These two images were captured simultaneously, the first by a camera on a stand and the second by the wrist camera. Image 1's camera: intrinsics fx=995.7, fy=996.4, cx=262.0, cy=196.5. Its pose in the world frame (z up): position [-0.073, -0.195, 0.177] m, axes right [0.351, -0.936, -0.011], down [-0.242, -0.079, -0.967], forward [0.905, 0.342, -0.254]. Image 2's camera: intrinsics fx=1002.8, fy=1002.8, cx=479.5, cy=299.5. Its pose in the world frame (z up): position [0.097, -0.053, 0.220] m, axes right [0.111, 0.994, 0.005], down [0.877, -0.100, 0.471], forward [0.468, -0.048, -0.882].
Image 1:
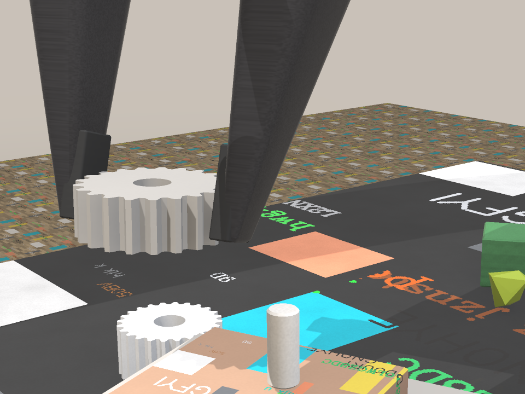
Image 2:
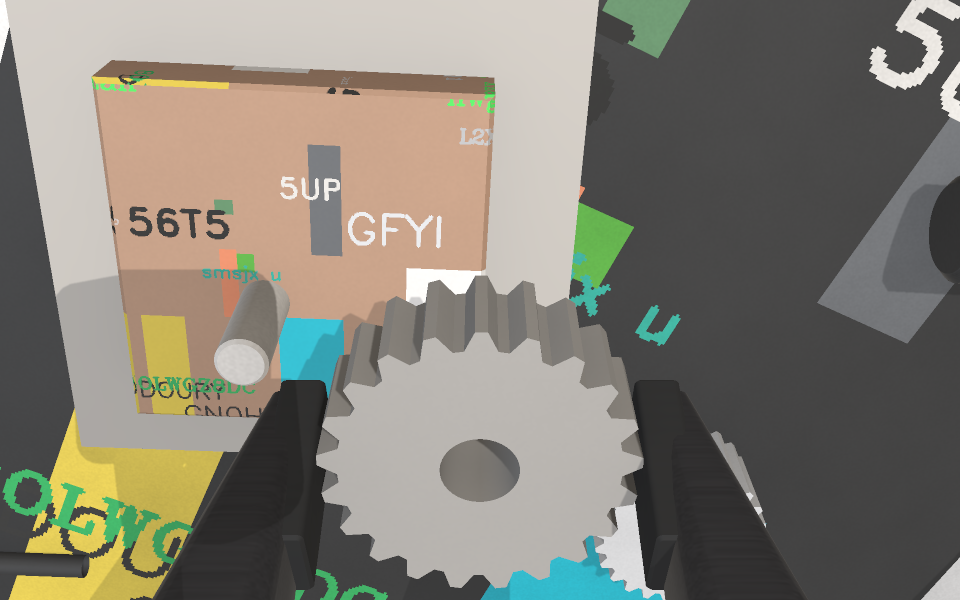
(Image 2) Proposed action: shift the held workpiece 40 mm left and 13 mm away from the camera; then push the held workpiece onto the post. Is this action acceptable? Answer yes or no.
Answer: No. Tilt the held workpiece's tail end 2 degrees toward the camera, pivoting on its leading end. Then make that move, and slide it straight on.
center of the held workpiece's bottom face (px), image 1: (153, 233)
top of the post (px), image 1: (283, 308)
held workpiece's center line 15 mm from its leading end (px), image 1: (152, 184)
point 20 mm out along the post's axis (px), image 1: (282, 242)
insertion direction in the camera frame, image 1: [0.01, 0.97, 0.25]
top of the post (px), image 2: (240, 364)
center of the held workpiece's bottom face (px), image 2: (479, 406)
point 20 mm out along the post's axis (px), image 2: (214, 431)
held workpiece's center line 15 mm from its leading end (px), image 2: (479, 468)
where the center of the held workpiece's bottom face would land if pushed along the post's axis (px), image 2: (479, 345)
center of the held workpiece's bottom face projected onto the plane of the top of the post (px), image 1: (155, 291)
